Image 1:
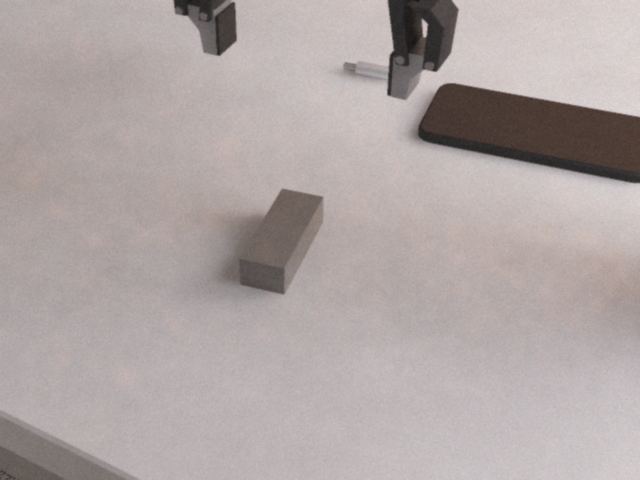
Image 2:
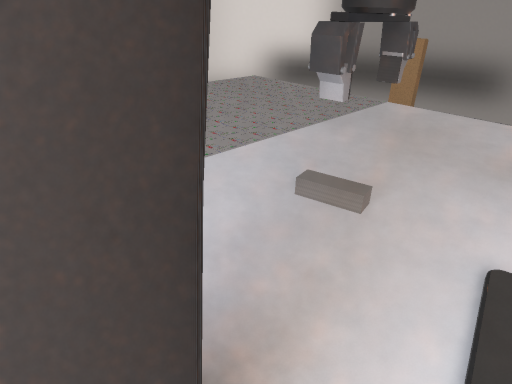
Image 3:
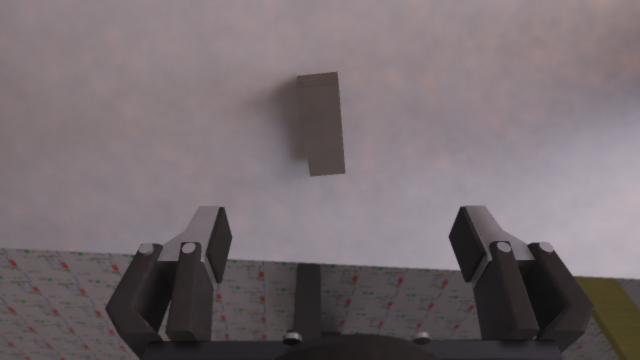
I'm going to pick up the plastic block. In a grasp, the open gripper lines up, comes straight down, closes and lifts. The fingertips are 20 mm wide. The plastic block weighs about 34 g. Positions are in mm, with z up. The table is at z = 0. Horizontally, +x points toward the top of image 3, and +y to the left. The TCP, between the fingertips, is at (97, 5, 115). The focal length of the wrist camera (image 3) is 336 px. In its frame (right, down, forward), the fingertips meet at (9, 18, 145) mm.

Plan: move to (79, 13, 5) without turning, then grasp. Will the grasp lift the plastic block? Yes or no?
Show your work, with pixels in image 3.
Open fingertips: (253, 121) and (389, 121)
Their height above the table: 5 mm
Way in: clear.
The fingers overlap it by 15 mm from their tips.
Width at the pads: 28 mm
Once gripped, the pads press on it head-on.
Weight: about 34 g
Center of mass: (322, 127), 2 mm horizontally from the middle of where it's gripped
The pads can hold that.
Answer: Yes

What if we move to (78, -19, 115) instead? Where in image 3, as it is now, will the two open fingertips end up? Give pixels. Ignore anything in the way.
(287, 248) and (495, 247)

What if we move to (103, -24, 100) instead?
(297, 186) and (510, 186)
